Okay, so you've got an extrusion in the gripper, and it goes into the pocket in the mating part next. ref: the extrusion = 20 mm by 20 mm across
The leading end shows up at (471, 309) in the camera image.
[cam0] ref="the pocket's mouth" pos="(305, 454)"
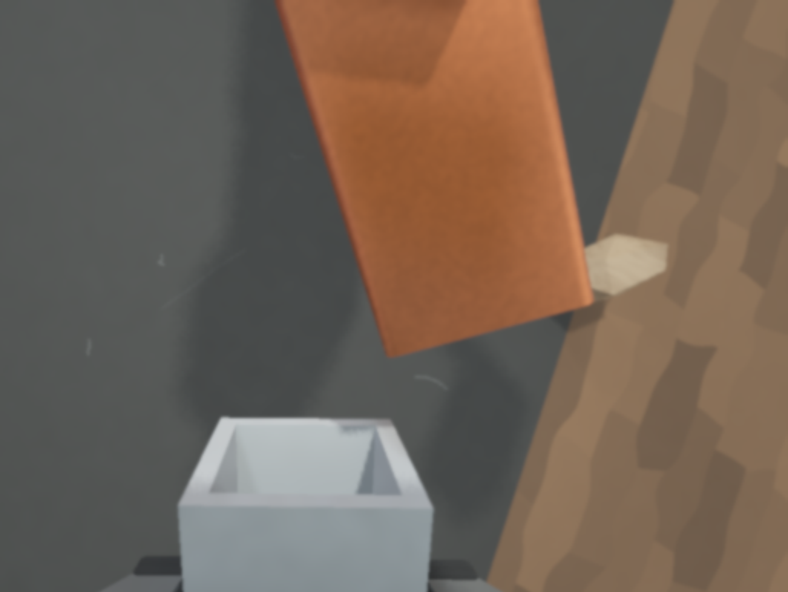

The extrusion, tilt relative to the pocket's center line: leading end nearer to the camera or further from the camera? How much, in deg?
5 degrees further

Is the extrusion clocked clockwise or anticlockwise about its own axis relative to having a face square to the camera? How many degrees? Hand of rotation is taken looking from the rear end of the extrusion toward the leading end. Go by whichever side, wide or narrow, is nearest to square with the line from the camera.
4 degrees anticlockwise

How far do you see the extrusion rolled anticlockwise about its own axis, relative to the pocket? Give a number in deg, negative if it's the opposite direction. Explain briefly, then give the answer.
Across its leading end, its midline runs from (387, 333) to (565, 283)
Matched to the pocket, that would run from (389, 337) to (557, 280)
So it's rolled about 11° clockwise
Answer: -11

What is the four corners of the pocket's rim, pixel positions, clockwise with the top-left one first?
(235, 424), (375, 425), (402, 495), (208, 493)

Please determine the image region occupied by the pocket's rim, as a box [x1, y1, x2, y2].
[208, 424, 402, 495]

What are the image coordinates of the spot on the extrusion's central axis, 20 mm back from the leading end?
(426, 132)

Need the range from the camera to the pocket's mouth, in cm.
6.2 cm

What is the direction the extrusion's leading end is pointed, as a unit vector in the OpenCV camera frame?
[0.33, 0.91, 0.26]

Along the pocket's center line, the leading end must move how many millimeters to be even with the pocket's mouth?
18.2 mm

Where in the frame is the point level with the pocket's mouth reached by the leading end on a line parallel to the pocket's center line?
(458, 454)

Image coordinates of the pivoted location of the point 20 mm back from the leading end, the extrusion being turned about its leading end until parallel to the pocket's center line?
(488, 121)

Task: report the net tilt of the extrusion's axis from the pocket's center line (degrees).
20
